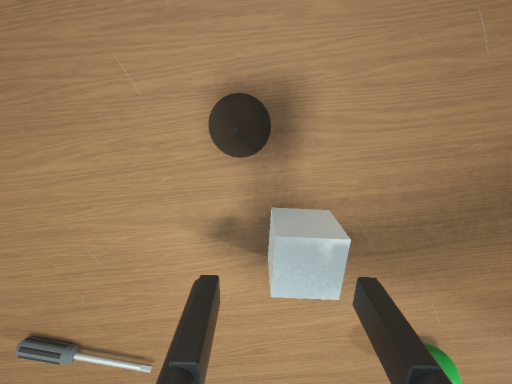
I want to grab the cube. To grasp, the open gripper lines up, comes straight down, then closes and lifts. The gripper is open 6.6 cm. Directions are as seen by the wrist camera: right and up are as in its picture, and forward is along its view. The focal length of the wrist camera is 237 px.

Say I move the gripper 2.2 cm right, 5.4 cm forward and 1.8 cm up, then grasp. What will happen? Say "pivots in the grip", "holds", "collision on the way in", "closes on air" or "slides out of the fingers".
holds
